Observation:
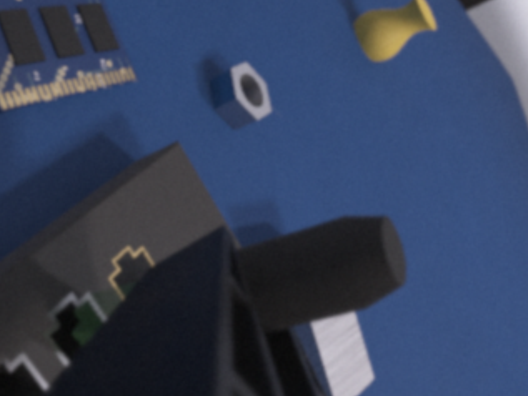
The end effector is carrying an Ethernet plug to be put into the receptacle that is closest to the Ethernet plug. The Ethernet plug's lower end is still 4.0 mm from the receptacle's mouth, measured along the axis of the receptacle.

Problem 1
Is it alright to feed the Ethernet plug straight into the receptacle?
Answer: No. Swing the Ethernet plug's tail end 8° towards the camera, pivoting on its tip. Turn it 7° clockwise, as seen from its tail end. Move the Ethernet plug 0.6 mm down in the image and 1.2 mm towards the camera. Then slide it straight in.
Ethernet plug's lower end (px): (96, 325)
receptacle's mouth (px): (79, 331)
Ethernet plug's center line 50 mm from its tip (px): (349, 263)
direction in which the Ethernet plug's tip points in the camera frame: [-0.83, 0.34, 0.44]
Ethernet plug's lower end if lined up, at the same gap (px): (91, 329)
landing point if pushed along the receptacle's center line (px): (83, 327)
